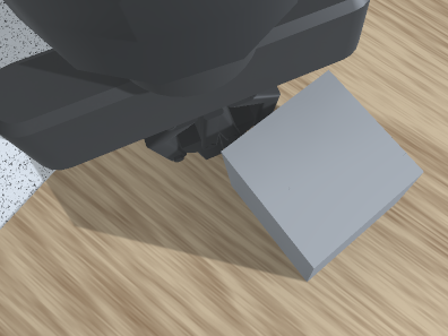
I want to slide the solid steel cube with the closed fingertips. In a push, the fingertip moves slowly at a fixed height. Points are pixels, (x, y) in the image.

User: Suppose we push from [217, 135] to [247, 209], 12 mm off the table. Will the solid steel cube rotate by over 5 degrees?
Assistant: Yes.
